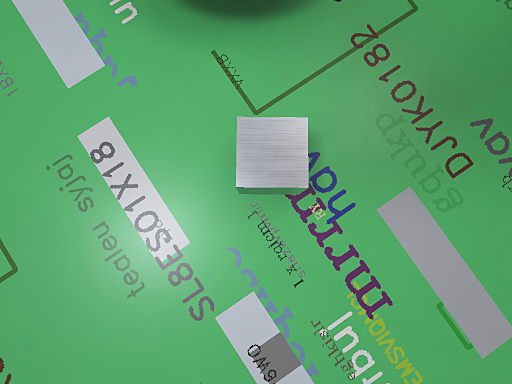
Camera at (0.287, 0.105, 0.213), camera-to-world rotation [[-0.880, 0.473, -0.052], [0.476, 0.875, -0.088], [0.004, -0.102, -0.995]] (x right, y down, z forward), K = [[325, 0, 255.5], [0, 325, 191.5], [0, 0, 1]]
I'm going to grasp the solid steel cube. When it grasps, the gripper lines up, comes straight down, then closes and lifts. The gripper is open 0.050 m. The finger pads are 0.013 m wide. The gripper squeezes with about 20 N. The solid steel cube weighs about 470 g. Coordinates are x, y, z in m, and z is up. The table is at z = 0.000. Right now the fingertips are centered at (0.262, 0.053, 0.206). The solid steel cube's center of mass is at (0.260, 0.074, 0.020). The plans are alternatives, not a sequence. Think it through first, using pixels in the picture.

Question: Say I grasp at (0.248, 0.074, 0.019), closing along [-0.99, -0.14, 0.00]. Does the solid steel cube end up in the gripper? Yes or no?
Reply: Open fingertips: (253, 174) and (319, 126)
Their height above the table: 0.019 m
Way in: a finger hits the solid steel cube at (259, 177).
Answer: No

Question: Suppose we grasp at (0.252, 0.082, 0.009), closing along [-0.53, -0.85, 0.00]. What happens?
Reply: Open fingertips: (283, 206) and (287, 129)
Their height above the table: 0.009 m
Way in: clear.
The fingers overlap it by 0.031 m from their tips.
Width at the pads: 0.038 m
Once gripped, the pads press on it head-on.
Weight: about 470 g
Center of mass: (270, 159), 0.011 m horizontally from the middle of where it's gripped
The pads can hold that.
Answer: It's held firmly, and lifts cleanly.
